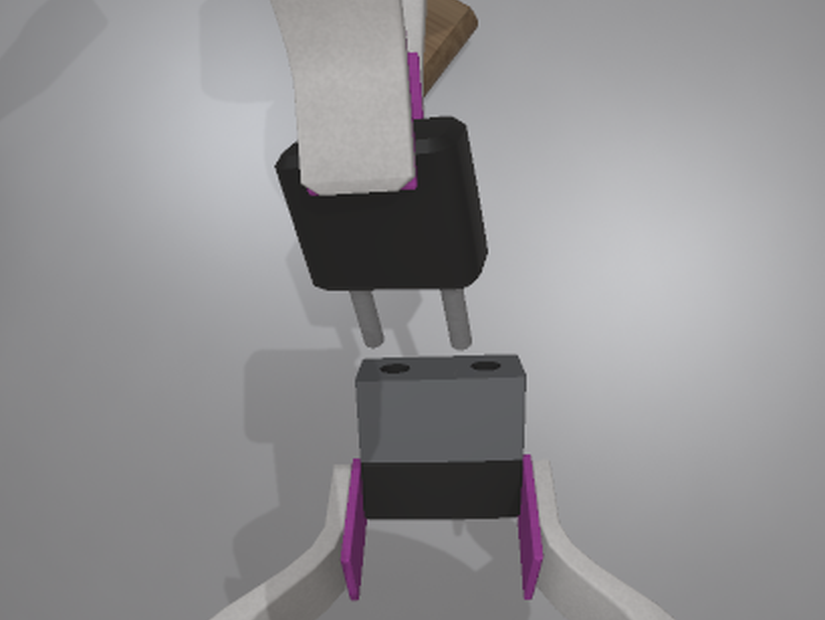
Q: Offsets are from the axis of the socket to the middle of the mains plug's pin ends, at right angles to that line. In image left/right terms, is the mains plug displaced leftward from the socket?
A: Yes
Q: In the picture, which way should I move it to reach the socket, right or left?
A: right
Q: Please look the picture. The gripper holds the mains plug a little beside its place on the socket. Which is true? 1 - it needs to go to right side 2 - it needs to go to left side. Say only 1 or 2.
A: 1
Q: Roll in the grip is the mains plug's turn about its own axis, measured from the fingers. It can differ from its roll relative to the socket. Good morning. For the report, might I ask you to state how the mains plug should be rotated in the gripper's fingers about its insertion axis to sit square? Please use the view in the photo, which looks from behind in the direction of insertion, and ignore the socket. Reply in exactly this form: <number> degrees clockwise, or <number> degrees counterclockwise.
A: 14 degrees counterclockwise
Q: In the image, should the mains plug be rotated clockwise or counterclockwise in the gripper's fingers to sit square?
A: counterclockwise
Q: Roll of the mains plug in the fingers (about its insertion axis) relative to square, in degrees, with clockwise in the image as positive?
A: 14°
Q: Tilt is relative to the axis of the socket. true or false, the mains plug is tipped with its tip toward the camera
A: false
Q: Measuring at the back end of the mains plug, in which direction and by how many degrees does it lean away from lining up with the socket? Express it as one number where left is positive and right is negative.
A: +8°
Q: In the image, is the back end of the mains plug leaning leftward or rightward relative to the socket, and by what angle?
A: Leftward, 8°
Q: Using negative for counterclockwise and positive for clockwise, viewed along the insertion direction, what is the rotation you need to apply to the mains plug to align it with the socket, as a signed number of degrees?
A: -17°
